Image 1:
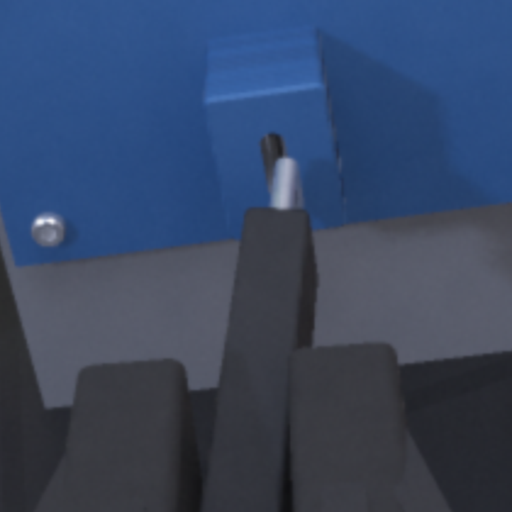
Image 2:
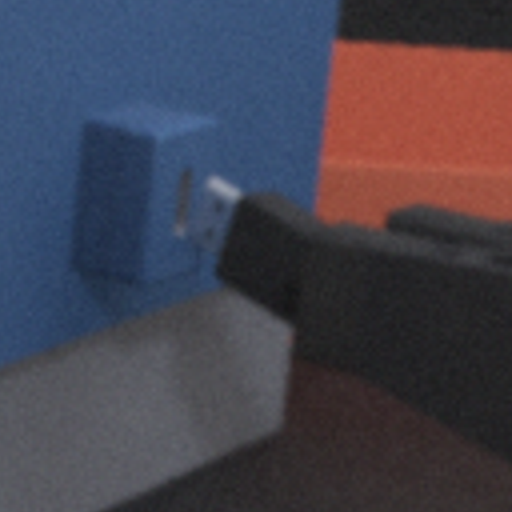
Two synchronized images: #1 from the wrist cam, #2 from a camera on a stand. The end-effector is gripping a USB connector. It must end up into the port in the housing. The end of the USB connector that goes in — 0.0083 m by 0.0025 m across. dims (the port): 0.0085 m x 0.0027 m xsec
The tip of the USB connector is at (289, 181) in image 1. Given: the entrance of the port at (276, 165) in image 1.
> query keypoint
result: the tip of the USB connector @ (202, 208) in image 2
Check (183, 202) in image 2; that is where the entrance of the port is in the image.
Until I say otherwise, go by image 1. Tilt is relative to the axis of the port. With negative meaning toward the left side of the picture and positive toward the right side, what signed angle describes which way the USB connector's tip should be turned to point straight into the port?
-9°

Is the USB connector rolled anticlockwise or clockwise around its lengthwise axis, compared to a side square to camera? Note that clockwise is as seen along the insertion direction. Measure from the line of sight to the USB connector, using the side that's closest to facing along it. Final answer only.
Anticlockwise

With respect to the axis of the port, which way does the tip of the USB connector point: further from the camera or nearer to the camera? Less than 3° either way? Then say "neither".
Nearer

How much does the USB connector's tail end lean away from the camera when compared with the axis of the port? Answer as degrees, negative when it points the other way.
13
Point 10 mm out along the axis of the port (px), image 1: (279, 234)
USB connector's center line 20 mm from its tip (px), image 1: (267, 369)
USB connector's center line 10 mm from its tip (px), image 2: (259, 243)
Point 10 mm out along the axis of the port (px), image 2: (252, 218)
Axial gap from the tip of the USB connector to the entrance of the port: 2.0 mm
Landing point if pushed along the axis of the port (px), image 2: (189, 205)
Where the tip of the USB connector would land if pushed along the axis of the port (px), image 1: (289, 168)

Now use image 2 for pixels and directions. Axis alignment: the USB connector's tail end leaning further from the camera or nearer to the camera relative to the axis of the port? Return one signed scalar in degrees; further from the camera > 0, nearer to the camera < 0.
-6

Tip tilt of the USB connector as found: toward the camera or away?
As found, the tip is tilted 6° away from the camera.

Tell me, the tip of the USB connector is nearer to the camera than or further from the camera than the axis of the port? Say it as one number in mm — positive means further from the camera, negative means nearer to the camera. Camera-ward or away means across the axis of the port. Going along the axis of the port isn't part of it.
1.4

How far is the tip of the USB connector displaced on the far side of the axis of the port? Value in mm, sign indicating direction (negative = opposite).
1.4
